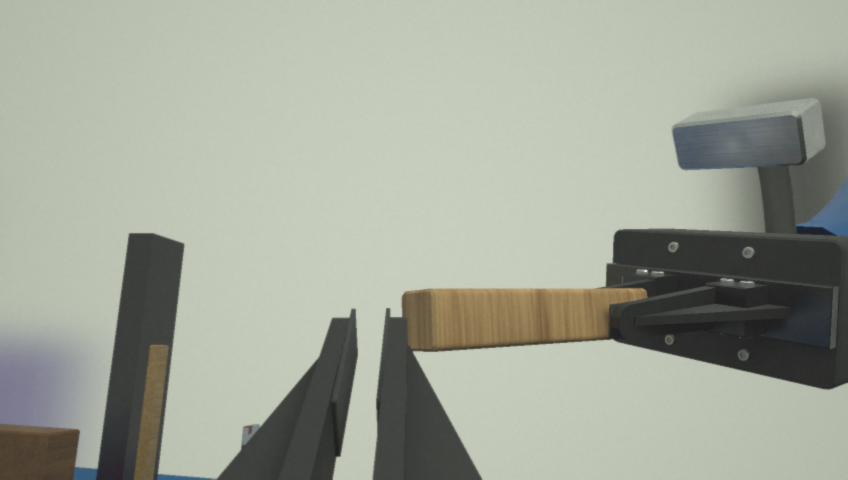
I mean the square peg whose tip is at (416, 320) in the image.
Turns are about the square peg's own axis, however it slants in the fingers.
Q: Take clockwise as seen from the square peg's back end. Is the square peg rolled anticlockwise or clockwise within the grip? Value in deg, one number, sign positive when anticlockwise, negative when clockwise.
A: -11

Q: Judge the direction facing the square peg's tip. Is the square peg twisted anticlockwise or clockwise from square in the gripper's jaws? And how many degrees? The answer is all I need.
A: anticlockwise, 11°

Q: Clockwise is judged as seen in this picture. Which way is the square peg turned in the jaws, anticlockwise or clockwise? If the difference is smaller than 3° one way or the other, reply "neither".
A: anticlockwise
